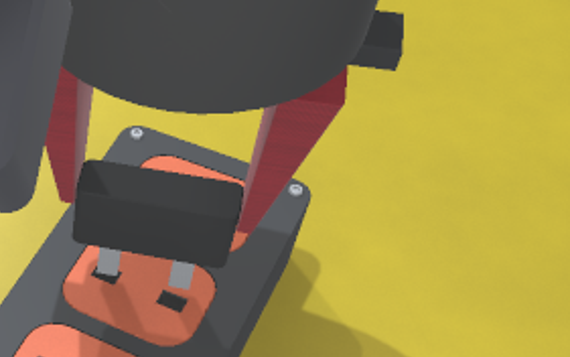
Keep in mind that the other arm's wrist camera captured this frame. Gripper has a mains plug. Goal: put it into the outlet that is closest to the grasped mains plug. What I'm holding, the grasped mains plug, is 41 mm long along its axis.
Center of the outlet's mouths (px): (138, 287)
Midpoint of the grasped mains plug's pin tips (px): (143, 277)
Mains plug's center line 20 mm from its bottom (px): (150, 235)
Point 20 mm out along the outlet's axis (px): (146, 246)
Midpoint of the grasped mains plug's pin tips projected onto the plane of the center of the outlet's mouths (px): (142, 282)
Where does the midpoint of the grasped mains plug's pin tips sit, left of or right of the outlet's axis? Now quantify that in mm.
1 mm right
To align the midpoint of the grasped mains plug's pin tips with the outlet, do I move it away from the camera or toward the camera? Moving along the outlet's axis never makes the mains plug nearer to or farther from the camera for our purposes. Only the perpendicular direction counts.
Toward
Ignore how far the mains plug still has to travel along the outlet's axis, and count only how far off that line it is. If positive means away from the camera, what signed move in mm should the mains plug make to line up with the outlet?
-2 mm
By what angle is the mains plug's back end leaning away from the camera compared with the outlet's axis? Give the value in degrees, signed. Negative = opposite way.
0
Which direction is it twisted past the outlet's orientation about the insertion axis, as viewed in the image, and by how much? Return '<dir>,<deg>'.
counterclockwise,15
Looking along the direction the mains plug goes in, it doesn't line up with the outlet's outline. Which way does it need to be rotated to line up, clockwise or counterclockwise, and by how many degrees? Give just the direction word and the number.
clockwise 15
